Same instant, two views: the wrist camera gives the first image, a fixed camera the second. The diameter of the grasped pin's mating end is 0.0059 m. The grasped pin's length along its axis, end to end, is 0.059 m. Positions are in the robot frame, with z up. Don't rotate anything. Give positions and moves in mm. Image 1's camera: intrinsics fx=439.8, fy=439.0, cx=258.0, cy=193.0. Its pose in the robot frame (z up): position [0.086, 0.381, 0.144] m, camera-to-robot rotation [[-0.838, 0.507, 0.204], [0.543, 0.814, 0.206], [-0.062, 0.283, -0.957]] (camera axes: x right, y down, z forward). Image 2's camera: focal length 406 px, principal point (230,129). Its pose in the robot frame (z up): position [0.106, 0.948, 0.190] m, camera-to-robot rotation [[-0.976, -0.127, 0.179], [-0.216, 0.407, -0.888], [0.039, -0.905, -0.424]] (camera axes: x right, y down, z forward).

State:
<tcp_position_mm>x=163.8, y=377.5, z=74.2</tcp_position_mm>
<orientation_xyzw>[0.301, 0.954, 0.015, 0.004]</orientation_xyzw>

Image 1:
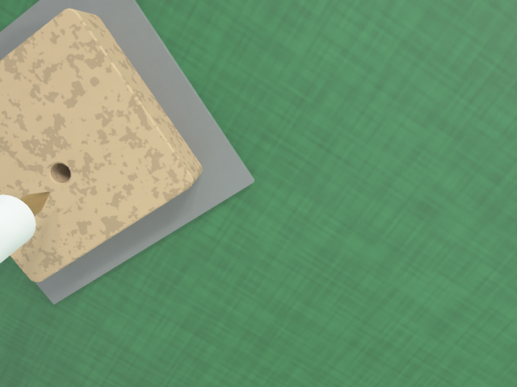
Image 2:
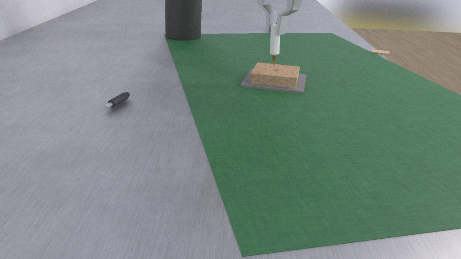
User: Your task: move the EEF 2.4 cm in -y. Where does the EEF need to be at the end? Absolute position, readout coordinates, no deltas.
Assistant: x=163.8, y=353.5, z=74.2
